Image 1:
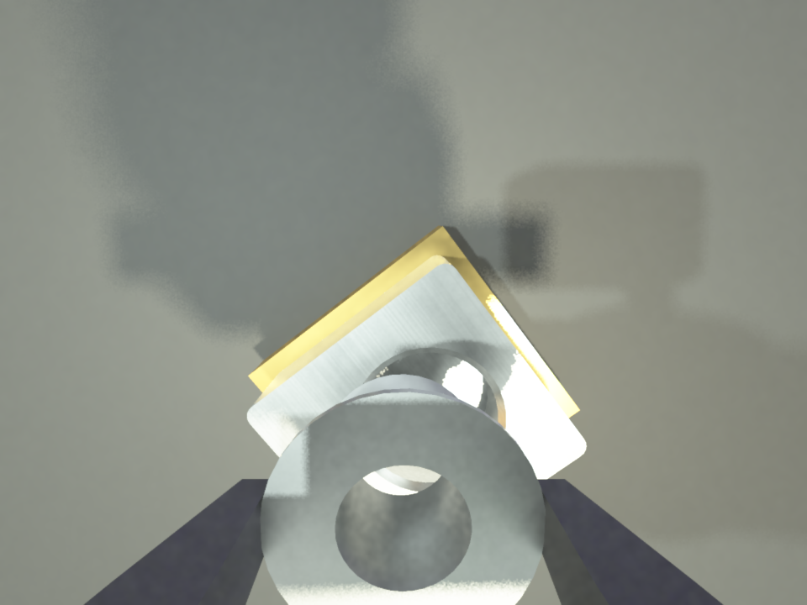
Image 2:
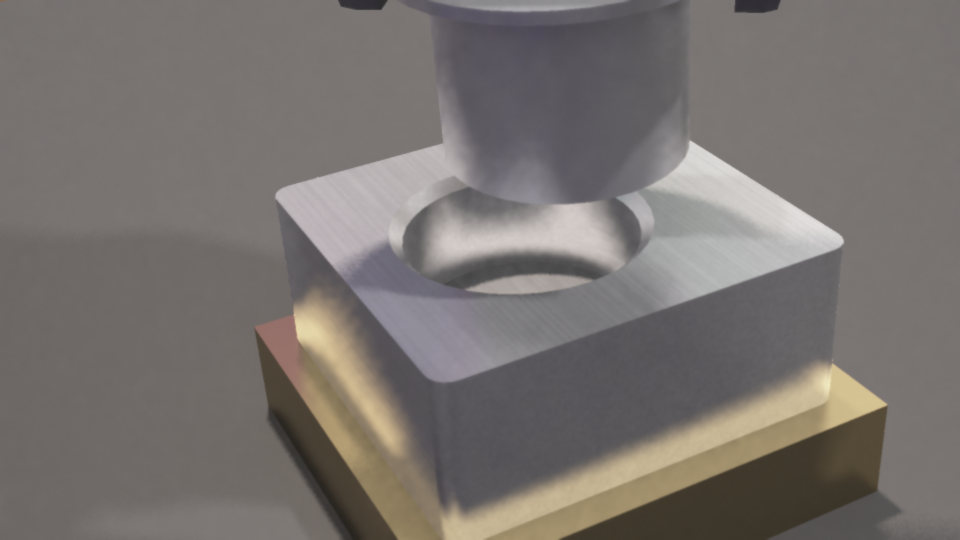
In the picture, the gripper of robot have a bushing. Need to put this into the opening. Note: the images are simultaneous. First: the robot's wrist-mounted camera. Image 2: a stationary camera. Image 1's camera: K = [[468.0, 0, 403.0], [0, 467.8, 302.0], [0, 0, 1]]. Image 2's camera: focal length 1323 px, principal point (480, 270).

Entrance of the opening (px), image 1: (429, 422)
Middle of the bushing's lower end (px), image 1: (401, 448)
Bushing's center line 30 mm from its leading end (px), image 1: (403, 520)
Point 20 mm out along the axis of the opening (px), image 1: (434, 457)
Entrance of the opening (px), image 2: (520, 223)
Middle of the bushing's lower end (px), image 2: (566, 142)
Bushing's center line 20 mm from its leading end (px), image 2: (559, 24)
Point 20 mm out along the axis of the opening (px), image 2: (515, 111)
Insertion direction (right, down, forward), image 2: [0.06, 0.85, 0.52]
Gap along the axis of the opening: 15 mm
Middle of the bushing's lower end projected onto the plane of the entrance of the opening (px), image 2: (568, 223)
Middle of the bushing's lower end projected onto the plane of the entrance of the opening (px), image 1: (401, 423)
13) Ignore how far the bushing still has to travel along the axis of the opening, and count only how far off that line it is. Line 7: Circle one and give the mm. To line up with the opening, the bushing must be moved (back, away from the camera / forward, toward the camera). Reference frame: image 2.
Back, away from the camera, 1 mm
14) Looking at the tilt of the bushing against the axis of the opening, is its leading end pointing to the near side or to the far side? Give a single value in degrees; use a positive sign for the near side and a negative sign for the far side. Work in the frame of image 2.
-2
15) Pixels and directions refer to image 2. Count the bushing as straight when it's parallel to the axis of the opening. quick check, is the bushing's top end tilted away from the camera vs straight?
no
